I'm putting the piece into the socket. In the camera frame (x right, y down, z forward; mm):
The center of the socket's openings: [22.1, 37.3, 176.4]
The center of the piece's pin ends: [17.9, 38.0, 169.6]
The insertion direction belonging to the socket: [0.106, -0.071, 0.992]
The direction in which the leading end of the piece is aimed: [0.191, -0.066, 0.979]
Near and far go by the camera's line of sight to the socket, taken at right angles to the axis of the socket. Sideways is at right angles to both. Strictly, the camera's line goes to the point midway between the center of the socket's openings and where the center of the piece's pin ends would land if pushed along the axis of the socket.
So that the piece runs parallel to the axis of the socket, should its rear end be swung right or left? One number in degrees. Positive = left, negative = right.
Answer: -5

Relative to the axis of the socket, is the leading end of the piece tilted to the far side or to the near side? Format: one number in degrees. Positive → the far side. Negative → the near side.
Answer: 0

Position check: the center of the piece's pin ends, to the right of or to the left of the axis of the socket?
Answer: left
